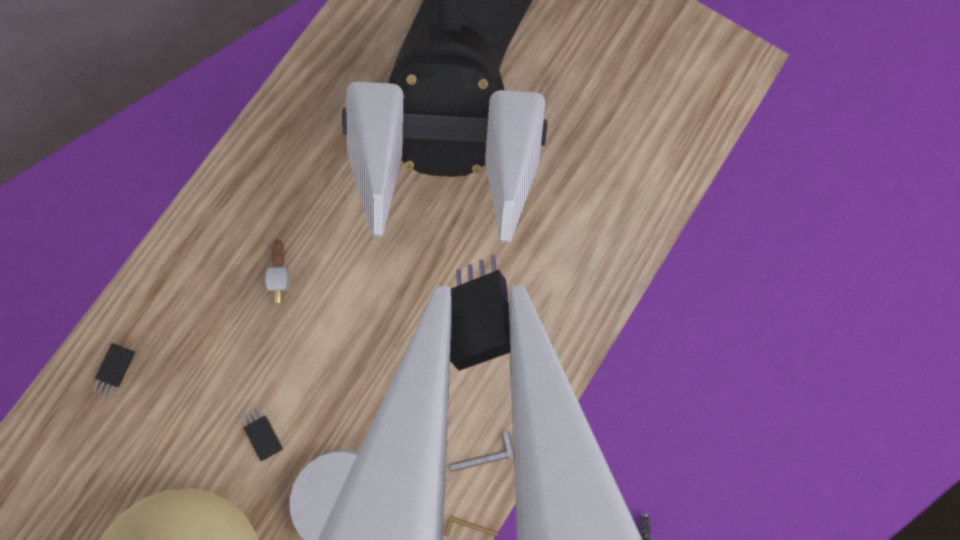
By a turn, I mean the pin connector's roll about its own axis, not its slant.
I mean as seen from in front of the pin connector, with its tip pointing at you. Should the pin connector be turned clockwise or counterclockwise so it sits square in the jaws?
counterclockwise
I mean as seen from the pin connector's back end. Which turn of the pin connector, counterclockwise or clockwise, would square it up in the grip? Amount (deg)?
clockwise, 27°
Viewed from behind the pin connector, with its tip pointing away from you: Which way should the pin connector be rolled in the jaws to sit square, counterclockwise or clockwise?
clockwise
